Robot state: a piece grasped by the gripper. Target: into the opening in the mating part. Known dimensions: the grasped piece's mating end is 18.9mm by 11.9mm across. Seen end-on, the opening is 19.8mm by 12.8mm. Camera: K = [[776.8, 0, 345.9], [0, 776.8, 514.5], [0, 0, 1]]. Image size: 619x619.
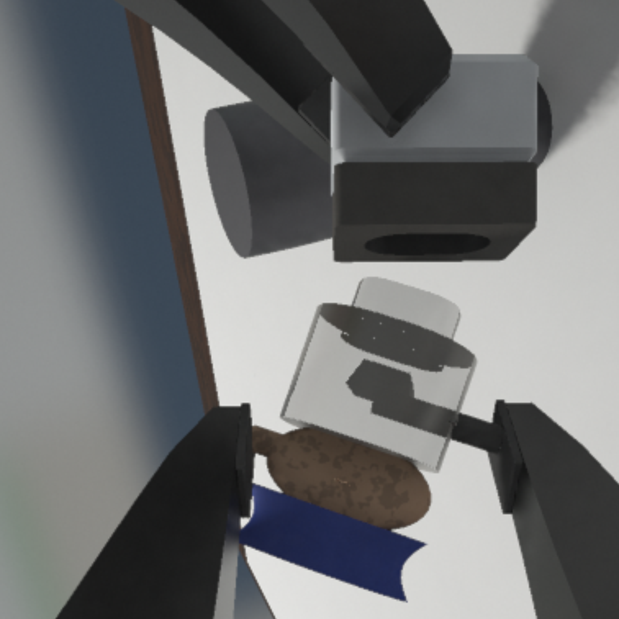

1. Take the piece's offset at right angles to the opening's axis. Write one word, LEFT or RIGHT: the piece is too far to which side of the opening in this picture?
LEFT

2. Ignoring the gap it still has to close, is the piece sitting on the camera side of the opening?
No

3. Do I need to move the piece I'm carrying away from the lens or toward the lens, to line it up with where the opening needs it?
I need to move it toward the lens.

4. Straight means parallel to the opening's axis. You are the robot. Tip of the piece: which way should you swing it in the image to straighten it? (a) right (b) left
b

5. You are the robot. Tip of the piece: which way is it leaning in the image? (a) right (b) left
a

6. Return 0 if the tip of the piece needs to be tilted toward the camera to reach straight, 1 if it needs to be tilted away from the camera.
0

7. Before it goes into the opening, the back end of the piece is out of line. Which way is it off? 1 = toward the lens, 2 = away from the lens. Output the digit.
1
